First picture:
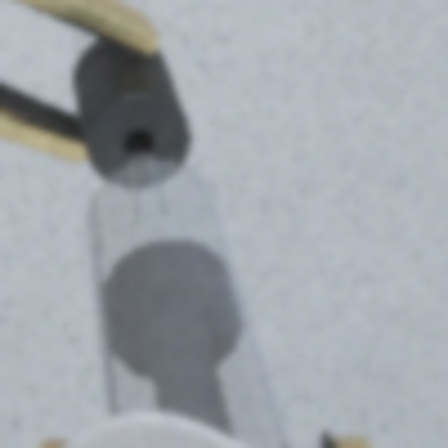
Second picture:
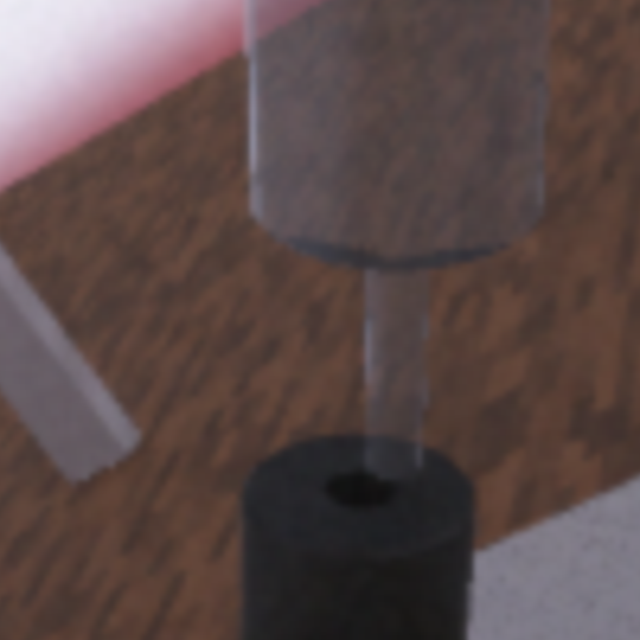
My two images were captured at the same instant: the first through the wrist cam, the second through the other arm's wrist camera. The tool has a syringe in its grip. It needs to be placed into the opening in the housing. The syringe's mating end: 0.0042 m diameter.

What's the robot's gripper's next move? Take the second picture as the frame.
Tilt the syringe's back end 4° away from the camera, pivoting on its leading end. Shift the syringe 2.2 mm left and 1.7 mm toward the camera. Then push it straight in.
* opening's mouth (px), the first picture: (139, 143)
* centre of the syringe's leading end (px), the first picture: (140, 163)
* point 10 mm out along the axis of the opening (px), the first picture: (148, 175)
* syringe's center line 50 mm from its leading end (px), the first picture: (177, 339)
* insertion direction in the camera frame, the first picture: [-0.09, -0.32, 0.94]
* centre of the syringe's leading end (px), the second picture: (394, 465)
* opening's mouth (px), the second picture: (359, 489)
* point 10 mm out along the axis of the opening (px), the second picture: (365, 352)
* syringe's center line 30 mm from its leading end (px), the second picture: (397, 38)
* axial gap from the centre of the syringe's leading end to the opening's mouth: 0.9 mm
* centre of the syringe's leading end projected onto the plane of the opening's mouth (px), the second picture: (394, 477)
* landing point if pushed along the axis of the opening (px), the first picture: (139, 160)
